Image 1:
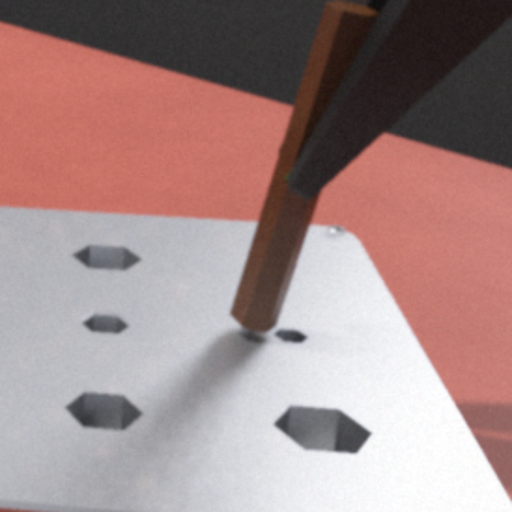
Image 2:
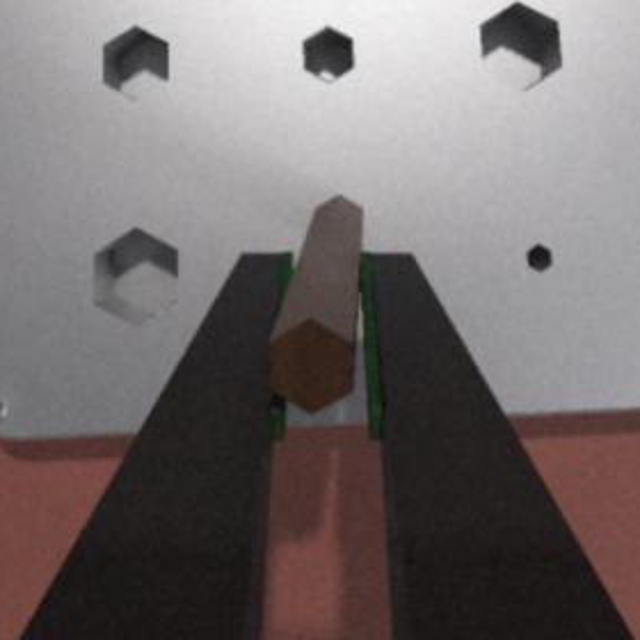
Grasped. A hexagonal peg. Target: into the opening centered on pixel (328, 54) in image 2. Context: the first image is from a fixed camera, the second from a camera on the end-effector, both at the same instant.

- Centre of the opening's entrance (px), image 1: (105, 322)
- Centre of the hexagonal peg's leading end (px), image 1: (252, 320)
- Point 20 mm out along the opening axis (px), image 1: (110, 234)
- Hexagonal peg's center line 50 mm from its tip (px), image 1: (324, 96)
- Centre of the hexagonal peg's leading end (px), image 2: (339, 221)
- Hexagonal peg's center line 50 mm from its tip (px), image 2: (321, 312)
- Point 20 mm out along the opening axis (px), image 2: (328, 37)
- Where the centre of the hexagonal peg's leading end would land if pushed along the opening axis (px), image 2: (339, 221)
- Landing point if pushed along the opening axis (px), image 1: (251, 331)

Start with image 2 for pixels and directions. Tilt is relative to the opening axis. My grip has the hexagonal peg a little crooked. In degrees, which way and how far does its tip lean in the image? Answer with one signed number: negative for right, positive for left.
-3°

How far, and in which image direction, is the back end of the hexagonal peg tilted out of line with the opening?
3° to the left

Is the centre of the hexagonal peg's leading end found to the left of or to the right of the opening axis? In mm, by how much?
Right, 1.9 mm

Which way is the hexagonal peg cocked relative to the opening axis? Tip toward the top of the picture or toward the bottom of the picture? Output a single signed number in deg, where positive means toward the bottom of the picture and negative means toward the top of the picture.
-10

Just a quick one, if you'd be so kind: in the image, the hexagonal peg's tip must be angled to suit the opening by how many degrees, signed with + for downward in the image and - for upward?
+10°

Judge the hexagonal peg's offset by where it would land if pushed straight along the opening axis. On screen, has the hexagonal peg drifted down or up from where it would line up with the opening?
Down
